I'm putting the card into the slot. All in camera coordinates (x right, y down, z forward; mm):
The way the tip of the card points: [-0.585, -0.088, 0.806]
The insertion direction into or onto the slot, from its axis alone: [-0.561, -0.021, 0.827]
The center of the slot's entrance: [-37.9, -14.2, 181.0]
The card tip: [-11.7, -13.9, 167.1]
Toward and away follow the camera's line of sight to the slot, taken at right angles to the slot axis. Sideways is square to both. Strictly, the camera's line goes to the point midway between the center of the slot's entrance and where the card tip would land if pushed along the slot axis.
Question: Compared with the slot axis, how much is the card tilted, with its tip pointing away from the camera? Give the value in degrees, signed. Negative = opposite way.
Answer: -1
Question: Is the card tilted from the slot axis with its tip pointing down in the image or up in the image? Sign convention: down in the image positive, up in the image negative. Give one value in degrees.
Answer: -4
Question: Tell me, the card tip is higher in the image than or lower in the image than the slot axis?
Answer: Lower
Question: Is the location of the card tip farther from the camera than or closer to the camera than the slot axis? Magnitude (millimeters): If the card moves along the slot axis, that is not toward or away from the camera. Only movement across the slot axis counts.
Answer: Farther, 14 mm
